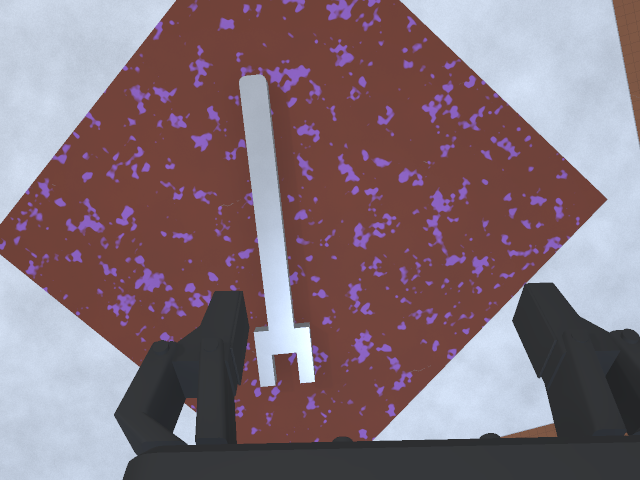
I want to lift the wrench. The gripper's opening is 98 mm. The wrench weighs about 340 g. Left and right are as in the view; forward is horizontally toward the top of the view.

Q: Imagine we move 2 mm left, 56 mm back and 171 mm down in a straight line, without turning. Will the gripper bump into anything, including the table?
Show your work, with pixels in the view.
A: Path of the gripper's tip: [381, 306] to [349, 314]
Height above the table: 155 mm to -16 mm
After 148 mm, a finger hits the wrench at [268, 325].
Answer: Yes
